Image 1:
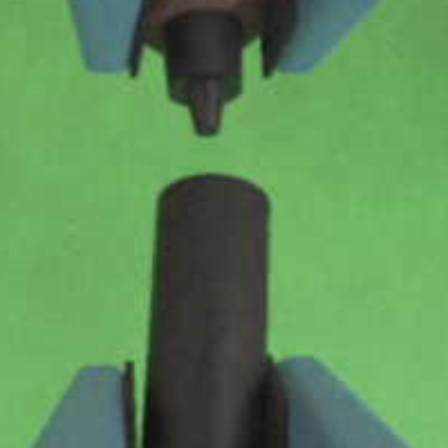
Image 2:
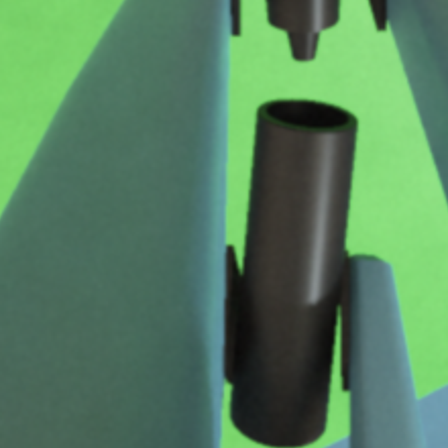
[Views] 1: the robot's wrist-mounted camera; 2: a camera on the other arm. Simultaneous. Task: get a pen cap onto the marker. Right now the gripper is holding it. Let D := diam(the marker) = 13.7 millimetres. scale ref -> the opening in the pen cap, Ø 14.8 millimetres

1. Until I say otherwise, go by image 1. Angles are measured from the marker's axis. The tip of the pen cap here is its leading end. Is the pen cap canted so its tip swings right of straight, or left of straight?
Right
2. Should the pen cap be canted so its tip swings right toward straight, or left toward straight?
Left
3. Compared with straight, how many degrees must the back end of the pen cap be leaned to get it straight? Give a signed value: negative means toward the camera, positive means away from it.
+10.9°
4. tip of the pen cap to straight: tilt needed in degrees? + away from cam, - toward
-10.9°
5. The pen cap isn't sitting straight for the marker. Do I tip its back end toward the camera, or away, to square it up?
Away
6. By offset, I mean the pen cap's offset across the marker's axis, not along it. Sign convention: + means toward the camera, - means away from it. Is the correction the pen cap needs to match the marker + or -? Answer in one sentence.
The correction is +.
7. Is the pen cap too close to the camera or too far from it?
Too far
